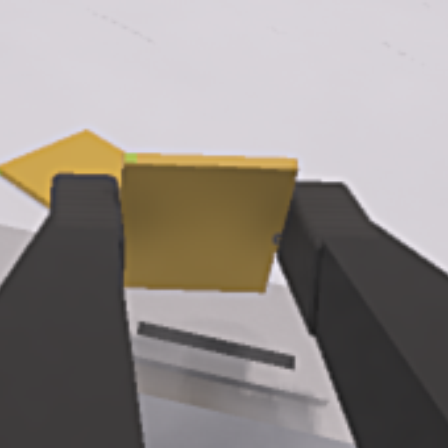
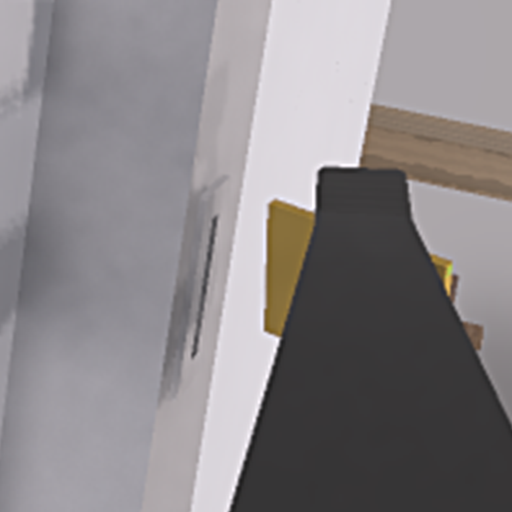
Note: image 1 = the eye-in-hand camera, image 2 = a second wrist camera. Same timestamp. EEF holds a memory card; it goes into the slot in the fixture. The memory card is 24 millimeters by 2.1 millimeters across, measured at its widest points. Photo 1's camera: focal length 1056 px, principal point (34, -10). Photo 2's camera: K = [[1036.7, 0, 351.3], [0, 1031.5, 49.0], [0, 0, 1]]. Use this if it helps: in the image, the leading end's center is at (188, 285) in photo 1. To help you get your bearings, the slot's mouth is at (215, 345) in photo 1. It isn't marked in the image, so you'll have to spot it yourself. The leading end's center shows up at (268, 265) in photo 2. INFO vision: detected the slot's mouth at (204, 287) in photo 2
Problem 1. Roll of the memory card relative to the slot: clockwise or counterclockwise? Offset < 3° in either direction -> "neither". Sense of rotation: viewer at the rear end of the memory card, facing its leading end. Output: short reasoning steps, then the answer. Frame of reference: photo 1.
Across its leading end, its midline runs from (112, 282) to (264, 288)
Matched to the slot, that would run from (113, 270) to (264, 301)
So it's rolled about 11° counterclockwise
Answer: Counterclockwise
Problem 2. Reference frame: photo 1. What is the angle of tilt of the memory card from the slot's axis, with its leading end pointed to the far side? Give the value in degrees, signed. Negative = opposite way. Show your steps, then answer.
If it were straight, the memory card would be seen about 53° from end-on
It's seen about 32° from end-on
Its rear end leans 53 - 32 = 21° to the near side, so its leading end points to the far side
Answer: 21
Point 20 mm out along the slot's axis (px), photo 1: (236, 242)
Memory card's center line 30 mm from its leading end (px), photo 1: (208, 169)
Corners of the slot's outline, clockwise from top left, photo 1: (139, 320), (295, 355), (295, 370), (136, 334)
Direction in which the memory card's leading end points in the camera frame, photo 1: [0.00, 0.73, 0.68]
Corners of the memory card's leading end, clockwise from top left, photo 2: (266, 203), (274, 198), (270, 325), (263, 331)
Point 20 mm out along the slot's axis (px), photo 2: (321, 314)
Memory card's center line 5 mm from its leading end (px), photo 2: (293, 275)
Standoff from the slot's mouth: 9.9 mm
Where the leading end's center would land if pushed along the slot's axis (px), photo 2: (210, 252)
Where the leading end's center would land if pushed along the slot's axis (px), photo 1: (178, 335)
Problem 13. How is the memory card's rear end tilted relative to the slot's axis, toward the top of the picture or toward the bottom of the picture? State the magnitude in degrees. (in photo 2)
Down, 8°
